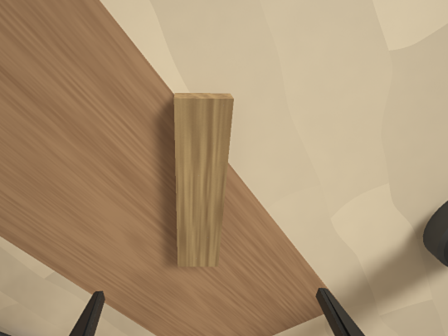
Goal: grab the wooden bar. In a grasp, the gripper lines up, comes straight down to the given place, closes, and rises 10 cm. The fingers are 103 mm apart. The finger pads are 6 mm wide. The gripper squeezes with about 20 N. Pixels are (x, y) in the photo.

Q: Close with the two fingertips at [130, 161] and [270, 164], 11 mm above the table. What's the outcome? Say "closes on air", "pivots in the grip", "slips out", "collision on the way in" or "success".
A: success
